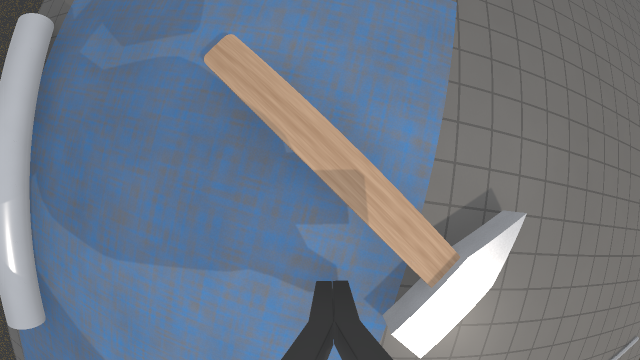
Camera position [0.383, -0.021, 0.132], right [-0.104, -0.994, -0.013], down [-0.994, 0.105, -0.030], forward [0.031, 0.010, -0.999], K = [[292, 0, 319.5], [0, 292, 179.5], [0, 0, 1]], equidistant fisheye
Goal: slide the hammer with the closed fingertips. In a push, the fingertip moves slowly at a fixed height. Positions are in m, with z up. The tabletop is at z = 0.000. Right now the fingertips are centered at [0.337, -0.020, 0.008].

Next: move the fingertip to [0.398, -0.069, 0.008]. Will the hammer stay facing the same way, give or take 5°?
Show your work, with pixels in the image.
The push goes from [332, 292] to [426, 144].
In the image, it goes mostly up.
The center of mass is at [440, 275].
The push's line passes left of the center of mass.
Pushing up, left of the center of mass, turns it clockwise.
Answer: No.
